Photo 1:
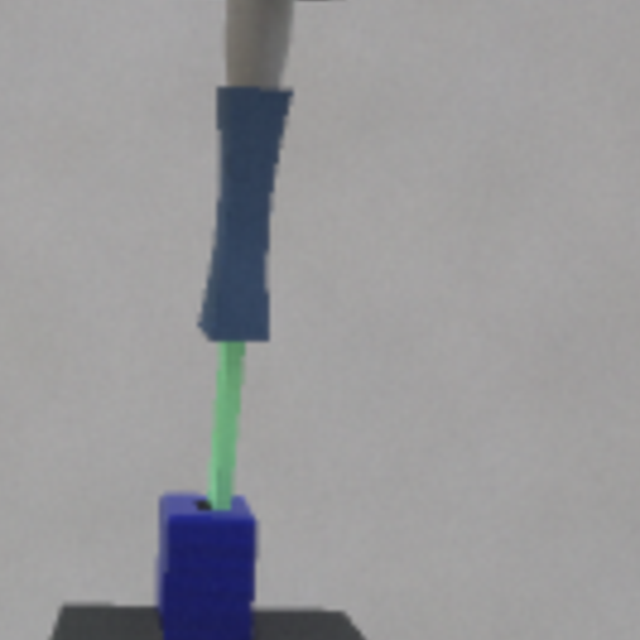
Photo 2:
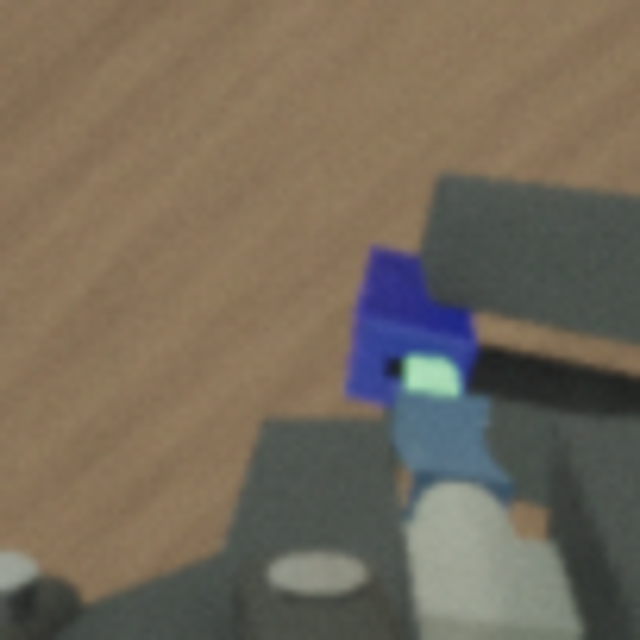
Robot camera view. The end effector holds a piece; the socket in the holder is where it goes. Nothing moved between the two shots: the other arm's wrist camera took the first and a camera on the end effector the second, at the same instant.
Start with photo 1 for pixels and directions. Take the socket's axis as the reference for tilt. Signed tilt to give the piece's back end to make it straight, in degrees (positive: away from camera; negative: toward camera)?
+3°

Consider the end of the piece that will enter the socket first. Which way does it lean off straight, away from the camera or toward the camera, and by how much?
Away from the camera, 3°

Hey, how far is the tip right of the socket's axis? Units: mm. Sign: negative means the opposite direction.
+0.9

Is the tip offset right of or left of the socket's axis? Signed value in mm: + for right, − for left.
+0.9

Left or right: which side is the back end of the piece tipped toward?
Right

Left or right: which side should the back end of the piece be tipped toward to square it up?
Left

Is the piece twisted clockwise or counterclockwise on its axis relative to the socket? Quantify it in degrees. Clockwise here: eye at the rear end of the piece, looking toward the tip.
Can't tell exactly from this view: probably between 13° clockwise and 20° counterclockwise. A closer look or another angle would help.

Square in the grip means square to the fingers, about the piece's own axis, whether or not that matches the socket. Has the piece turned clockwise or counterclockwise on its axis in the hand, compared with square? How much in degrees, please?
Can't tell exactly from this view: probably between 35° clockwise and 2° clockwise. A closer look or another angle would help.
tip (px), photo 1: (219, 504)
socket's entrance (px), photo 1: (207, 504)
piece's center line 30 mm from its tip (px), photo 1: (252, 99)
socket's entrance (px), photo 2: (410, 371)
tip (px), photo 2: (427, 367)
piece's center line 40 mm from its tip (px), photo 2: (470, 563)
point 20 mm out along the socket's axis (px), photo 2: (408, 459)
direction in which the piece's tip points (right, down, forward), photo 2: [0.00, -0.32, 0.95]
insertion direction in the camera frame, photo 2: [0.07, -0.32, 0.94]
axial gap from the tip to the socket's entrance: 0.3 mm
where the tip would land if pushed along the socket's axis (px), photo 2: (427, 366)
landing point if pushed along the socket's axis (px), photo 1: (218, 508)
